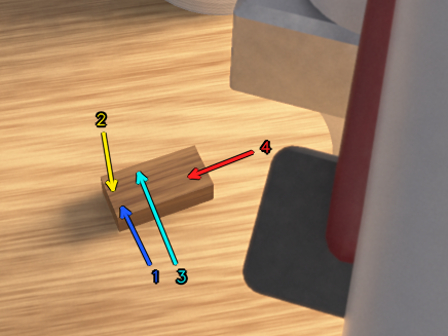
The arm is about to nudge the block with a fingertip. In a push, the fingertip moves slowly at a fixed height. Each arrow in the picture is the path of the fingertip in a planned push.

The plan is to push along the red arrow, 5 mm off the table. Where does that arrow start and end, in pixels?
From (252, 152) to (190, 176)

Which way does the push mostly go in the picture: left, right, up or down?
left

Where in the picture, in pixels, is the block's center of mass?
(157, 188)

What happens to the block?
It slides along with almost no turn.
